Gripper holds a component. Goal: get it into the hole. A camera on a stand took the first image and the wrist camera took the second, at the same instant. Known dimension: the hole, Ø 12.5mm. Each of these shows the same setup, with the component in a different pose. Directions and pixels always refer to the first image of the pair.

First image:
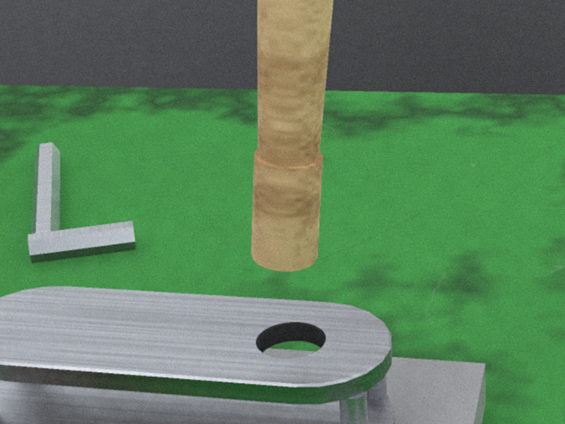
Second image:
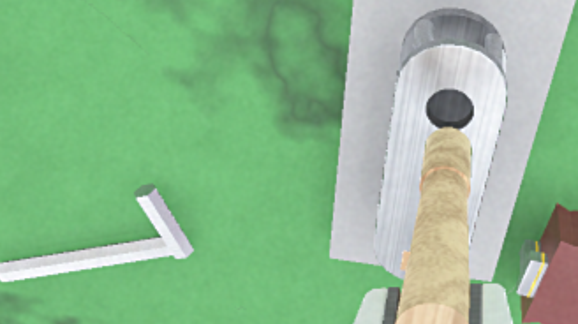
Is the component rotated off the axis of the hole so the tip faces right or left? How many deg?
left, 6 degrees
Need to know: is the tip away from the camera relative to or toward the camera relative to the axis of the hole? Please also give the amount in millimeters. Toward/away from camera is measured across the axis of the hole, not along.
0.0 mm

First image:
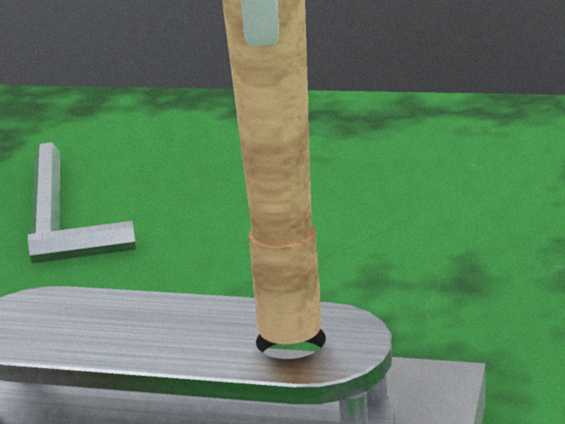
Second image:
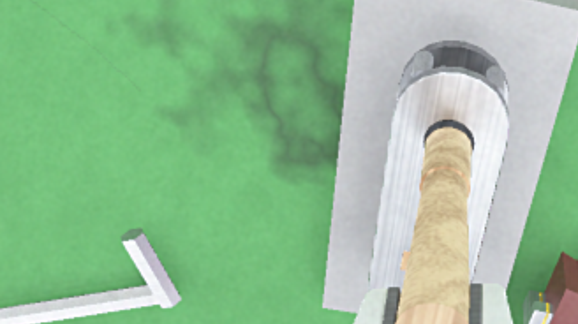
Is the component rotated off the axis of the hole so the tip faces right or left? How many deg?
0 degrees
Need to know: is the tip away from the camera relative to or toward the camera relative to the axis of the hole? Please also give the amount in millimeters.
0.0 mm

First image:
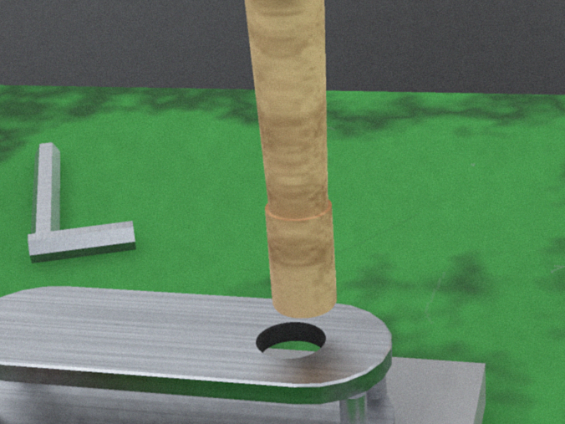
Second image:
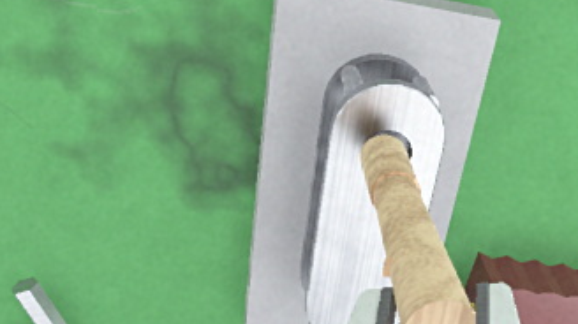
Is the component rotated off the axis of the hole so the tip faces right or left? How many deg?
0 degrees
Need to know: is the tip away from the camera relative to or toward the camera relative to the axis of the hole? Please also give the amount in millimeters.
away, 1.9 mm

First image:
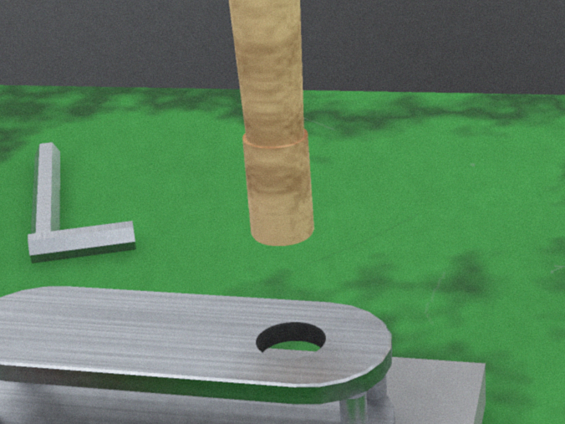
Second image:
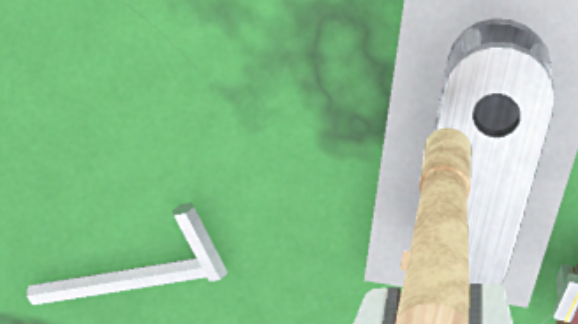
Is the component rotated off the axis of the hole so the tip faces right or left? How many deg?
0 degrees
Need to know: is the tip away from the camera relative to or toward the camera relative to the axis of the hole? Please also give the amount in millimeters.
away, 12.4 mm

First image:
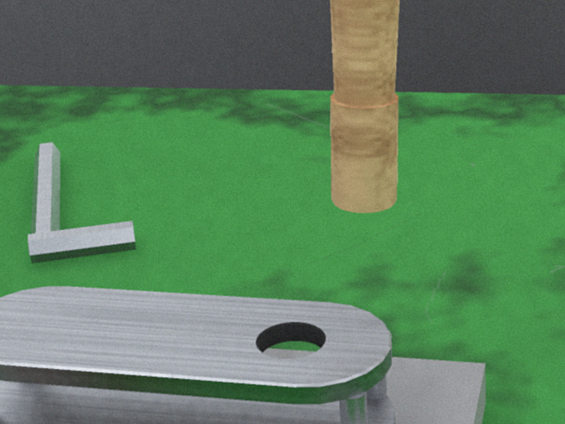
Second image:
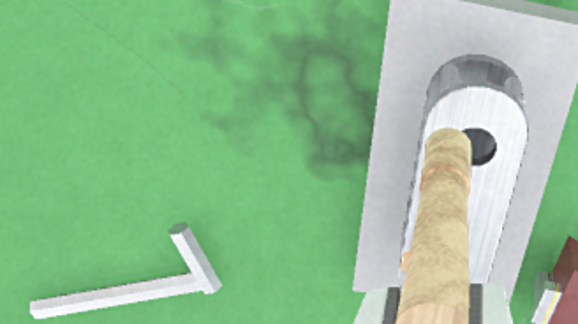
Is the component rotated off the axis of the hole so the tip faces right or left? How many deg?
left, 3 degrees
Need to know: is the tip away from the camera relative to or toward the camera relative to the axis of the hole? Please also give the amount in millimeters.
away, 6.3 mm
